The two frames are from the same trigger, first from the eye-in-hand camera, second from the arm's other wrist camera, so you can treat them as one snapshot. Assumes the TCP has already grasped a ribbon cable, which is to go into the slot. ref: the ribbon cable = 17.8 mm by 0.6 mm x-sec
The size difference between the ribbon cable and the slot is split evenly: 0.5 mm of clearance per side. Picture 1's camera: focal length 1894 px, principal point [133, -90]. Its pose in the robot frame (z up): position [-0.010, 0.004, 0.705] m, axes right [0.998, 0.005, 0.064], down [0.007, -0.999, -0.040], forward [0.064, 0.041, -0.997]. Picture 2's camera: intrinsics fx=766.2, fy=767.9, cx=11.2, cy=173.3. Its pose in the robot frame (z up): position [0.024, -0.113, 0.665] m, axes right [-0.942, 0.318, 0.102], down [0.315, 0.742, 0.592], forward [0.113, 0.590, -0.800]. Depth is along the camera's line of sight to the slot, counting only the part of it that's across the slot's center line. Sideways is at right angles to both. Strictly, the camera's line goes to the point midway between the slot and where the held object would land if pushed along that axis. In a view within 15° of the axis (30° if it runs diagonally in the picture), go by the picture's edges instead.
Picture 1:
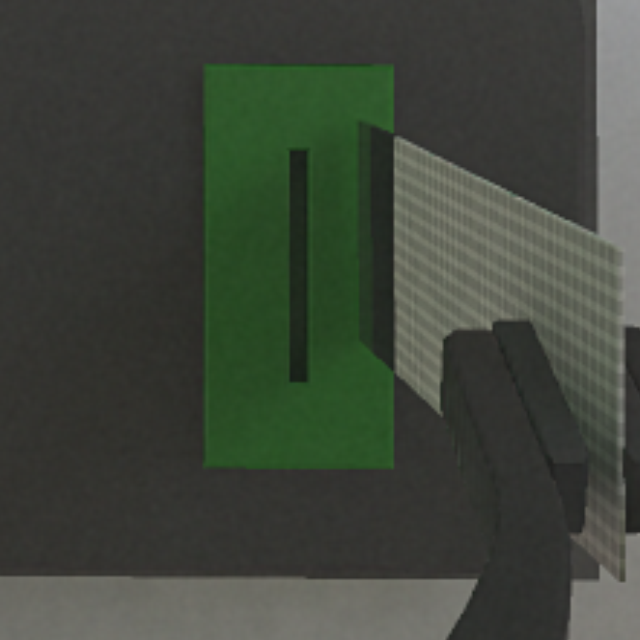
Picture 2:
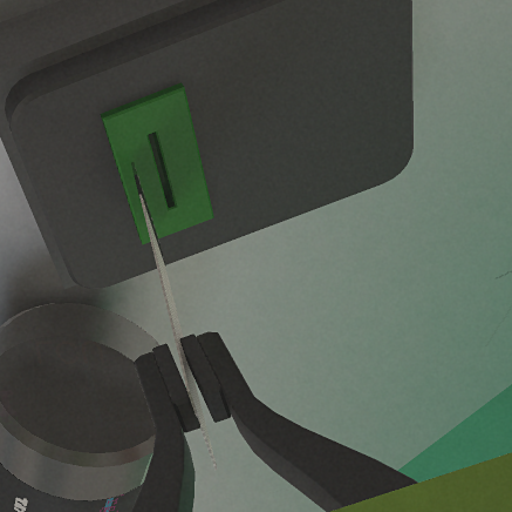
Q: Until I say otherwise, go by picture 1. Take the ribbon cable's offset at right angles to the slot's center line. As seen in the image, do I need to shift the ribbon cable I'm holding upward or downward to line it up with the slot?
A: downward

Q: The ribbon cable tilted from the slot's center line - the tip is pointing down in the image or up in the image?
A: Up

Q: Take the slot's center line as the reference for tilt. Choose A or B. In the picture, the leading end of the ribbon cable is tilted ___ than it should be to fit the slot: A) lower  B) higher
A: B

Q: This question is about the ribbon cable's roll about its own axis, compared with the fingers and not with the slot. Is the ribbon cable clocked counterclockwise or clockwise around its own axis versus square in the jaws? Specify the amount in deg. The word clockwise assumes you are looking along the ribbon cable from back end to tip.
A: 0.0°

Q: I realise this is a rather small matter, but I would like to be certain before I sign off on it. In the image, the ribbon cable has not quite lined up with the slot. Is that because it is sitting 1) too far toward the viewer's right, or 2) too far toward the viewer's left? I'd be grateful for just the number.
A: 1

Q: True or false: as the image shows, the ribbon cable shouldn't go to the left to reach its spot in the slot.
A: False

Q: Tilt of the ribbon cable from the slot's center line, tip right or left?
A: Left

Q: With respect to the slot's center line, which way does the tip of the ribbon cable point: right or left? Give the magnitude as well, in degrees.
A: Left, 8.9°

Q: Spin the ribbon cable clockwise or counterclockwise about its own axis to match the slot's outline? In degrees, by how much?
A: Clockwise, 1.1°

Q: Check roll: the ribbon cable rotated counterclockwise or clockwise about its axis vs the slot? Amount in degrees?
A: Counterclockwise, 1.1°
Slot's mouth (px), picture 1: [299, 266]
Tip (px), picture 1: [361, 229]
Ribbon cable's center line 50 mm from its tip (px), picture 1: [602, 401]
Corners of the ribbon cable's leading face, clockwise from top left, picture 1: [357, 122], [364, 122], [365, 337], [359, 337]
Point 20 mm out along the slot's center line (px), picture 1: [320, 308]
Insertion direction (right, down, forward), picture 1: [0.01, 0.04, 1.00]
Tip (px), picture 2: [144, 198]
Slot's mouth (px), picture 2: [162, 172]
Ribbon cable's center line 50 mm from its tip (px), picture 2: [199, 416]
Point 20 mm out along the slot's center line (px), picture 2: [202, 239]
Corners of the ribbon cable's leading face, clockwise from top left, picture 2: [131, 163], [134, 162], [156, 231], [154, 232]
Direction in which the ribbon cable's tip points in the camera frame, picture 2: [-0.01, -0.57, 0.82]
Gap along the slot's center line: 1.5 mm
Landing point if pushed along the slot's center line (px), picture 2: [142, 194]
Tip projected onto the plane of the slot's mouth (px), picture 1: [359, 227]

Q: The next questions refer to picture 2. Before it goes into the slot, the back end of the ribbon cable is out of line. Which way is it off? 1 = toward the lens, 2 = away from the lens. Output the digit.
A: 1
